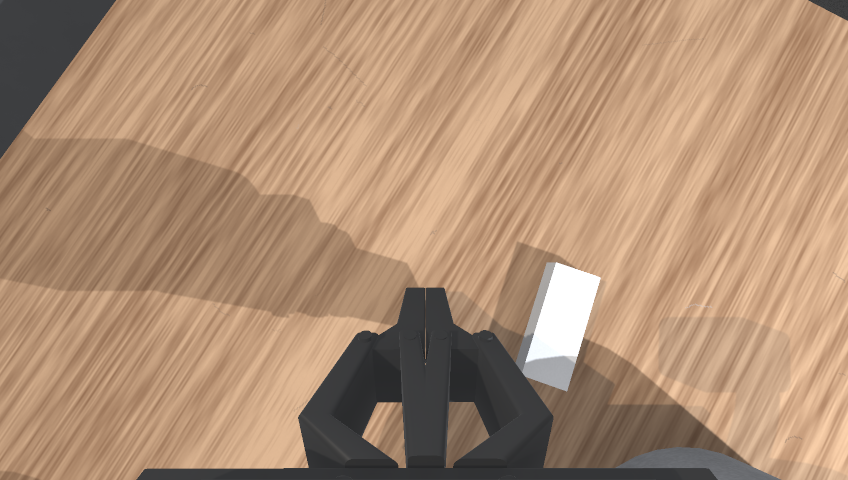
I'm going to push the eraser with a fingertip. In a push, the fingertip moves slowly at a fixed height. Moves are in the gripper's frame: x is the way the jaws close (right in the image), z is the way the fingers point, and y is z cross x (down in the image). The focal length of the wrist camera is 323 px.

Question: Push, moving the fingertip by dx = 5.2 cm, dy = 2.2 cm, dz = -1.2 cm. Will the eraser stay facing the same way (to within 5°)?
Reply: No

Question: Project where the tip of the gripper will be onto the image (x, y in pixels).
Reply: (542, 367)
